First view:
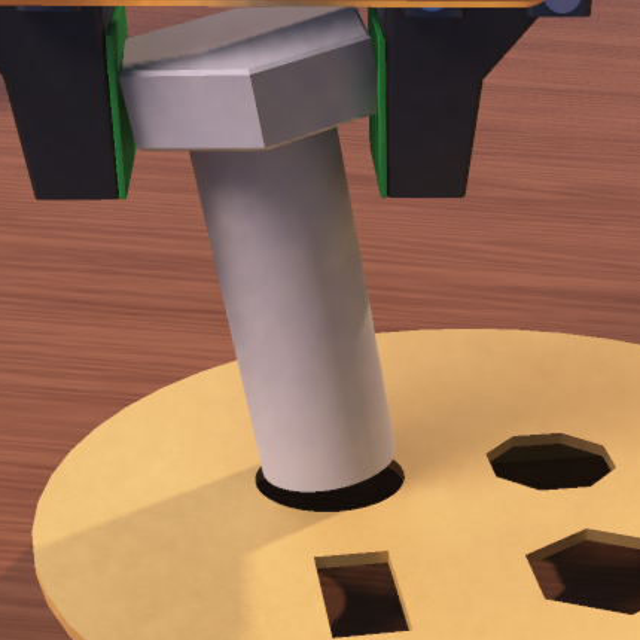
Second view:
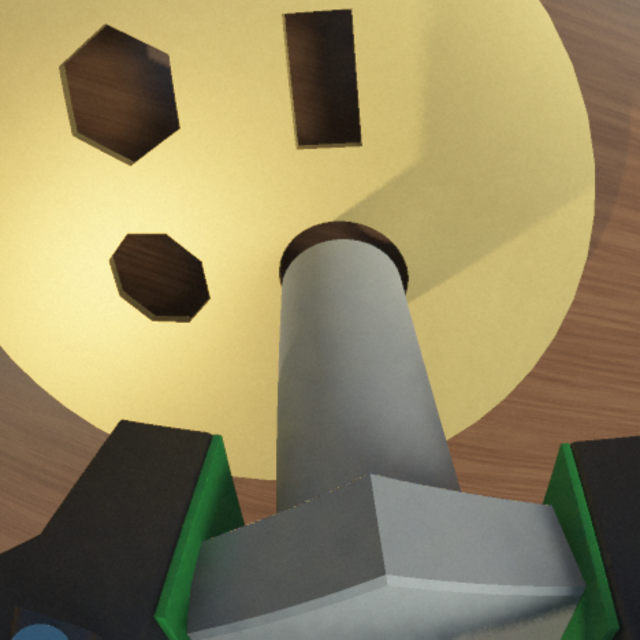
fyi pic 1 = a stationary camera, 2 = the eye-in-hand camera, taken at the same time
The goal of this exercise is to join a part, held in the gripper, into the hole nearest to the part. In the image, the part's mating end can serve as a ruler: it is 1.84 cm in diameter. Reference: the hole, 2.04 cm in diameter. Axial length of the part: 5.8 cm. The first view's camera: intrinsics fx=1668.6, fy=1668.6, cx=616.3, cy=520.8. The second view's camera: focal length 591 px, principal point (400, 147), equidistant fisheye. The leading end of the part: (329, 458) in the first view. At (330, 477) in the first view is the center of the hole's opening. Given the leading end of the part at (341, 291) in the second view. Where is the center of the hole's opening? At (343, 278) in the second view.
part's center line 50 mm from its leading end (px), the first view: (255, 101)
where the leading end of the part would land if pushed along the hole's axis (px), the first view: (330, 474)

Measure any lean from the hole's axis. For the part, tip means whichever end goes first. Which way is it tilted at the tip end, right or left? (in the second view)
left

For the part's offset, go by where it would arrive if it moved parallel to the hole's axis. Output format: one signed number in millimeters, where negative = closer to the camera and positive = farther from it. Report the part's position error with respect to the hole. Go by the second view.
0.8
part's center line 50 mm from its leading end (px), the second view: (381, 590)
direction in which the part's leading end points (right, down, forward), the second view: [-0.15, -0.34, 0.93]
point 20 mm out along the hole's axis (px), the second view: (329, 361)
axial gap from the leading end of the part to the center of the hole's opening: 2.4 mm
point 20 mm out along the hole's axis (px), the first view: (326, 342)
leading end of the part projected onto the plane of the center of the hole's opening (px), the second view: (343, 283)

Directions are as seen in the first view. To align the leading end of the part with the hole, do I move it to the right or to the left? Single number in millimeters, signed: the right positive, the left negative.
0.0
